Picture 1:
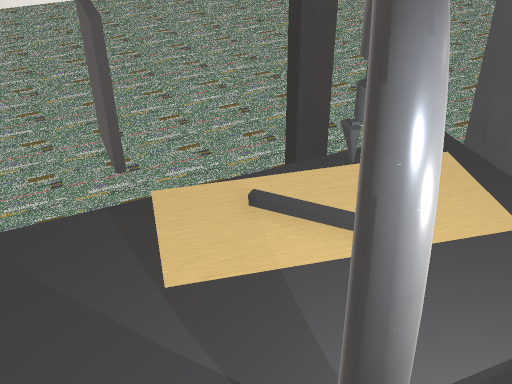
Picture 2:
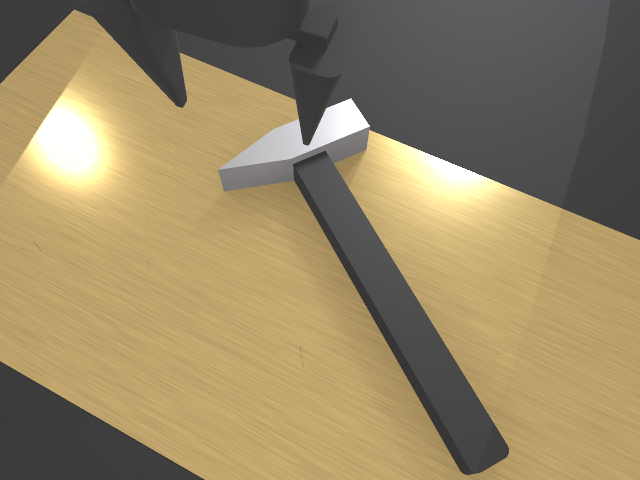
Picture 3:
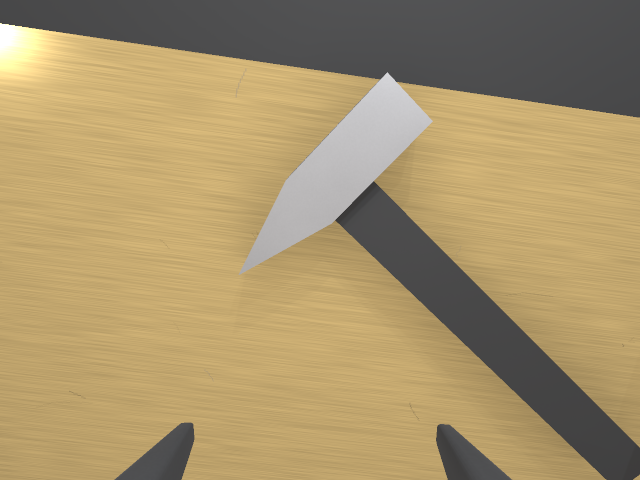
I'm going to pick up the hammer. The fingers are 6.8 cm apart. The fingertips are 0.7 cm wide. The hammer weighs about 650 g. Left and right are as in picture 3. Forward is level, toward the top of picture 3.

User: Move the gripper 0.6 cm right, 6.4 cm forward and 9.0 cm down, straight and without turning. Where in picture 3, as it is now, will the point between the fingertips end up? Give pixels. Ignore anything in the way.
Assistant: (330, 175)

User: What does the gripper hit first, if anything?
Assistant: Nothing

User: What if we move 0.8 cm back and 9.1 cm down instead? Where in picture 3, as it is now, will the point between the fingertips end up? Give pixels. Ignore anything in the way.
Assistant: (316, 319)

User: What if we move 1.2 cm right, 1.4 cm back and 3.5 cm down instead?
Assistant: (349, 400)

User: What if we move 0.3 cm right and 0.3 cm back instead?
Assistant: (326, 442)

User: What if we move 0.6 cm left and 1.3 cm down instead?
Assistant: (297, 402)
